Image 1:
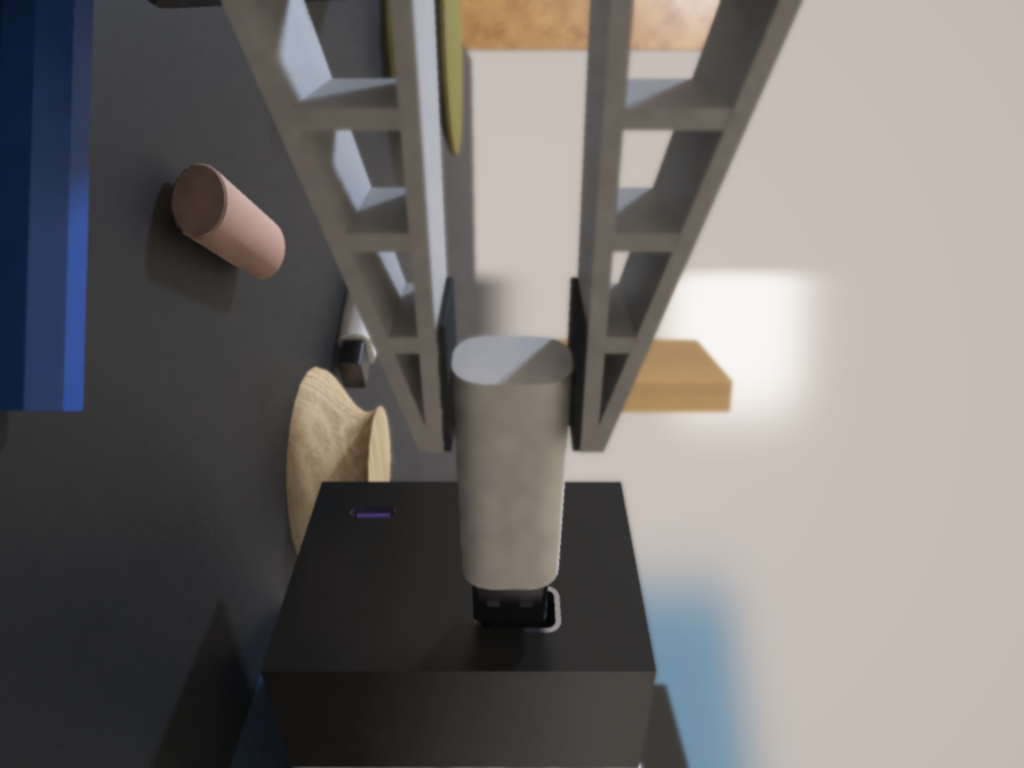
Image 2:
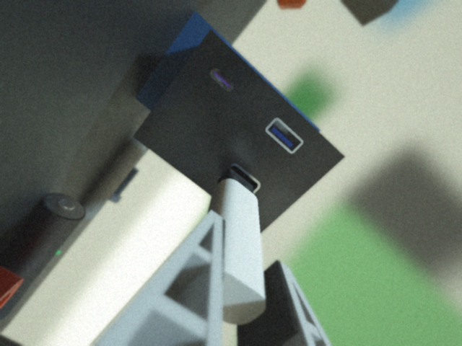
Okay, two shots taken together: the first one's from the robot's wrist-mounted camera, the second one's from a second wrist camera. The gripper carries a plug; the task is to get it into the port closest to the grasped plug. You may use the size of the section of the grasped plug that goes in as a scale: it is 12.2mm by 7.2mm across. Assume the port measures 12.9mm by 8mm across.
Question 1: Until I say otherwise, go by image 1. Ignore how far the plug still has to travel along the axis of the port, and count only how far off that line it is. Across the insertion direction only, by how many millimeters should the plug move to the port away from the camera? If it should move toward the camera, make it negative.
+0.9 mm

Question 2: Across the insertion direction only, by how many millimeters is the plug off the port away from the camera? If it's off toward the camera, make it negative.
-0.9 mm

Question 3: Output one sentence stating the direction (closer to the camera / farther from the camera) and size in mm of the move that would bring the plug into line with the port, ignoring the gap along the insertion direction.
Move it 0.9 mm farther from the camera.

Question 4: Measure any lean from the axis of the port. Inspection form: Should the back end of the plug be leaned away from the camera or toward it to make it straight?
The back end should be leaned 2° away from the camera.

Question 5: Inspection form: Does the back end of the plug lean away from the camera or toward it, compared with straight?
The back end leans 2° toward the camera.

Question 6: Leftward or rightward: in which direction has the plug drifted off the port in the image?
Leftward
